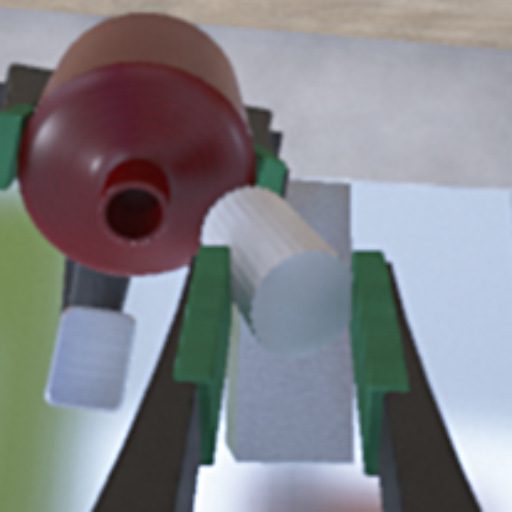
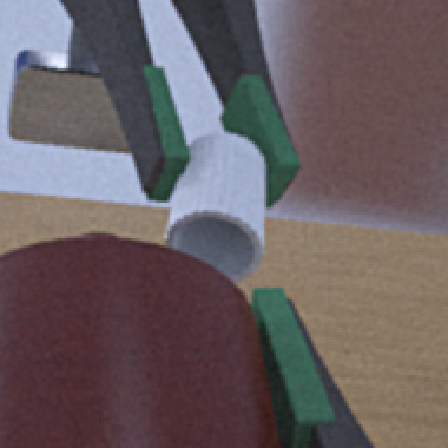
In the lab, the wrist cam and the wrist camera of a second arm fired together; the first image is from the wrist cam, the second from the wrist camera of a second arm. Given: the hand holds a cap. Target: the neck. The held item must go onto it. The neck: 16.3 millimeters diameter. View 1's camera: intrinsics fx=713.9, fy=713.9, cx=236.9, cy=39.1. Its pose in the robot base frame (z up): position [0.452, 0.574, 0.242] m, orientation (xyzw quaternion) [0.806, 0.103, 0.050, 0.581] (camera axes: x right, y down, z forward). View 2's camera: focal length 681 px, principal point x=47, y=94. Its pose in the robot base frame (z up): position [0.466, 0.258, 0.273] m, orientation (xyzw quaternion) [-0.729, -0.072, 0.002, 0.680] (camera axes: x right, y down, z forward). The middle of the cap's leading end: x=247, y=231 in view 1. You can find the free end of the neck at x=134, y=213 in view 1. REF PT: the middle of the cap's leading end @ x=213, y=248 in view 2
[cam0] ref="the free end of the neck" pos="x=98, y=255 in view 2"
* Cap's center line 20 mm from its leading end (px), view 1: x=280, y=274
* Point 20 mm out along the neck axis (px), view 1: x=128, y=265
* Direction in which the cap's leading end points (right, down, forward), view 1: [-0.32, -0.17, 0.93]
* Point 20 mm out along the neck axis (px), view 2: x=99, y=188
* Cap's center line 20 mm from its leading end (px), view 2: x=219, y=194
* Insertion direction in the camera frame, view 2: [-0.06, 0.63, -0.78]
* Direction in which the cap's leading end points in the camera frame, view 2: [-0.28, 0.49, -0.83]
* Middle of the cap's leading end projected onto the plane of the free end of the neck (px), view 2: x=216, y=264
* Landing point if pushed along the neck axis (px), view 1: x=245, y=221

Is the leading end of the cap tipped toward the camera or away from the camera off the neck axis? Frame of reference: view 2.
Toward

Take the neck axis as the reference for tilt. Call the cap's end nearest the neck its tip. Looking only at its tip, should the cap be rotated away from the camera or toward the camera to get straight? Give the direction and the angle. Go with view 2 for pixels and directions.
Away from the camera, 10°

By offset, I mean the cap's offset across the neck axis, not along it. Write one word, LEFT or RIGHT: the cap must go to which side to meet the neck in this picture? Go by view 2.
LEFT

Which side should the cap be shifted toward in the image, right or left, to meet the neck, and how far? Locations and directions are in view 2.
Left, 25.3 mm

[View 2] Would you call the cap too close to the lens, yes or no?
No

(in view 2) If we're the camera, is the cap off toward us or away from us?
away from us

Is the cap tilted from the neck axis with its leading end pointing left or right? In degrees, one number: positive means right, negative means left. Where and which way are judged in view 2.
-11

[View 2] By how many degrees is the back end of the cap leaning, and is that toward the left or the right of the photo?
11°, toward the right.

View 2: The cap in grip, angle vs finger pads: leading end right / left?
Left
